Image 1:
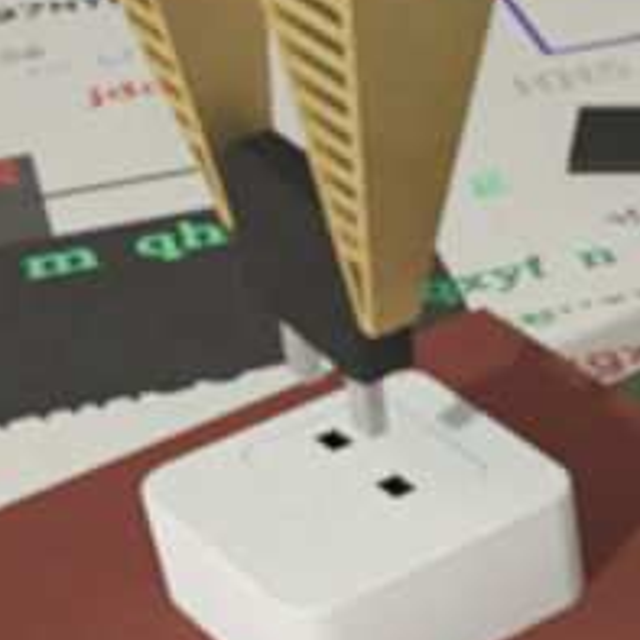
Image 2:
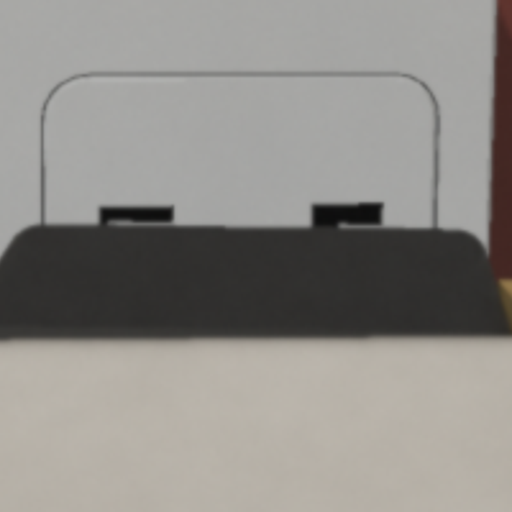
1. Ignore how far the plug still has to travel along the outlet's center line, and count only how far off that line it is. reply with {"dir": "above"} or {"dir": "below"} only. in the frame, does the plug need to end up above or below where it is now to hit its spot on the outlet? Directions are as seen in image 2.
{"dir": "below"}
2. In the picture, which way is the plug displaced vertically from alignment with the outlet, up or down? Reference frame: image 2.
Up
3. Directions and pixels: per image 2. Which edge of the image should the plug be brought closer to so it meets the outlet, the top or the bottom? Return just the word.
bottom
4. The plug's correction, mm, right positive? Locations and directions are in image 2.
-0.6 mm
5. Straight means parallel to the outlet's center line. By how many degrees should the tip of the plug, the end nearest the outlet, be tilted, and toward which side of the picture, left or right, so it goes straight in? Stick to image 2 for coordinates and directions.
6° to the left
